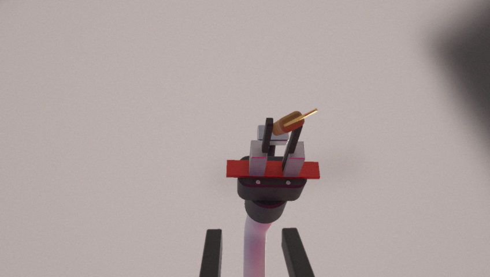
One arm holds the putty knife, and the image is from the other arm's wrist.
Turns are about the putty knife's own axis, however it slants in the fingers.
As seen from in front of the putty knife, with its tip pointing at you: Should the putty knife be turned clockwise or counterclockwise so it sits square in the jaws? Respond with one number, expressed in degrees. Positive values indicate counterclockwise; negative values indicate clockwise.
-29
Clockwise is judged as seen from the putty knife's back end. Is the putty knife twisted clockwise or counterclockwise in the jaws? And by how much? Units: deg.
clockwise, 29 degrees
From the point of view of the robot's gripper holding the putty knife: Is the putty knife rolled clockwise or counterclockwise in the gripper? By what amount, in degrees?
clockwise, 29 degrees
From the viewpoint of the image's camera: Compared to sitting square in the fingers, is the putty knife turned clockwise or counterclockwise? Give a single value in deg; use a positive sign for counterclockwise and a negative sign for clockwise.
29
